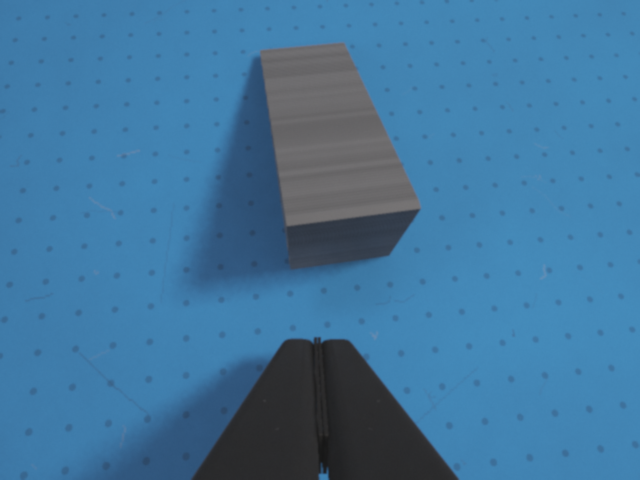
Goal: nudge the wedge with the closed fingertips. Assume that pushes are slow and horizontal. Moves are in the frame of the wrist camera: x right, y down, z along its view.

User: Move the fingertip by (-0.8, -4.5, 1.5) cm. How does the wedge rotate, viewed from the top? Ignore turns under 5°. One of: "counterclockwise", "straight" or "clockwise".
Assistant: clockwise
